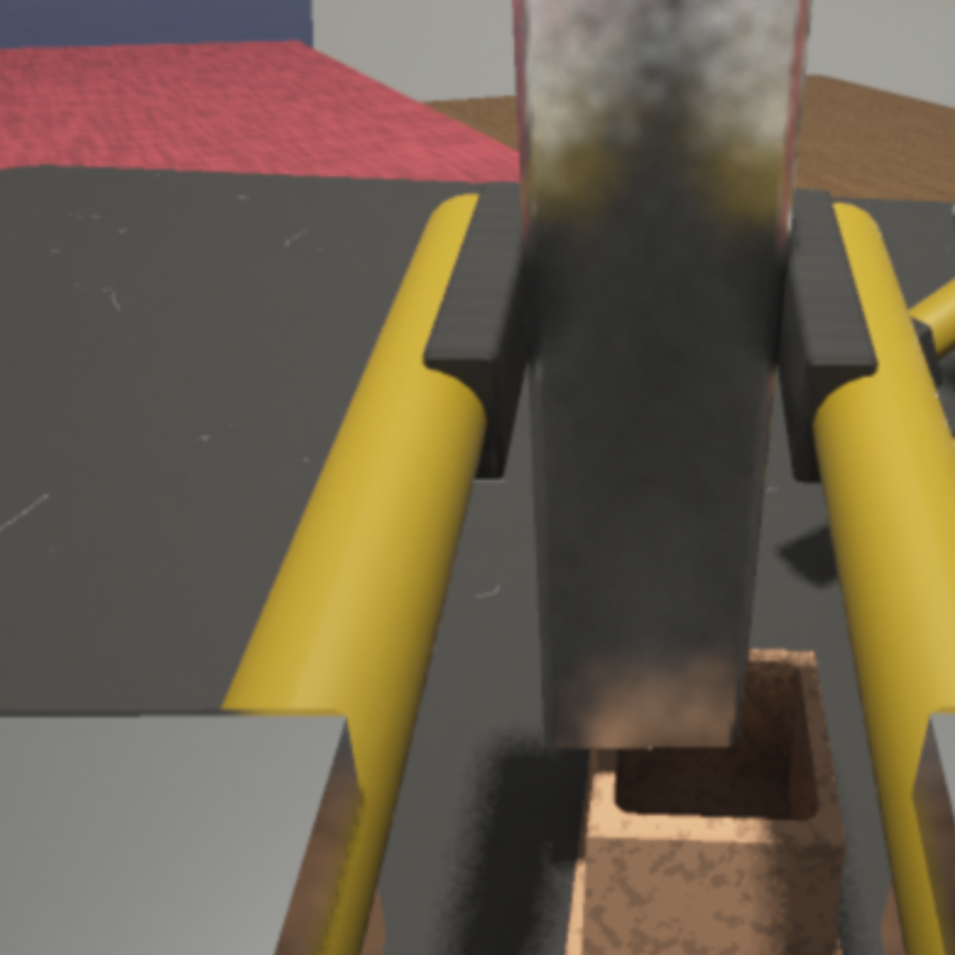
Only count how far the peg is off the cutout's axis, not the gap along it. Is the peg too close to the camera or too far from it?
Too far
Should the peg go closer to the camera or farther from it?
Closer
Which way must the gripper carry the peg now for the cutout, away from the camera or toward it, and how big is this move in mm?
Toward the camera, 3 mm.
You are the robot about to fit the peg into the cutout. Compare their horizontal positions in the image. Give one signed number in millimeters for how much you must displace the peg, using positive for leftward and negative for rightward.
-10 mm
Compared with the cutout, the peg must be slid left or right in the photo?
Right
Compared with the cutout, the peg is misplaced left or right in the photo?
Left
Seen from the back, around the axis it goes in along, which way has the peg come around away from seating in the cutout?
Counterclockwise
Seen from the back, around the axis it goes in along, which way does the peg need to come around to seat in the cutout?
Clockwise
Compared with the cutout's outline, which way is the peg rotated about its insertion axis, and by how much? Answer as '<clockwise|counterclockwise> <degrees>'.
counterclockwise 2
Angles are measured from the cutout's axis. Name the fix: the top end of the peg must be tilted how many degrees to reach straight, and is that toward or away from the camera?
14 degrees away from the camera
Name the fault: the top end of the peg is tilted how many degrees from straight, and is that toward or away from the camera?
14 degrees toward the camera
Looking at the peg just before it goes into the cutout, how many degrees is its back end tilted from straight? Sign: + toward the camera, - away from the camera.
+14°
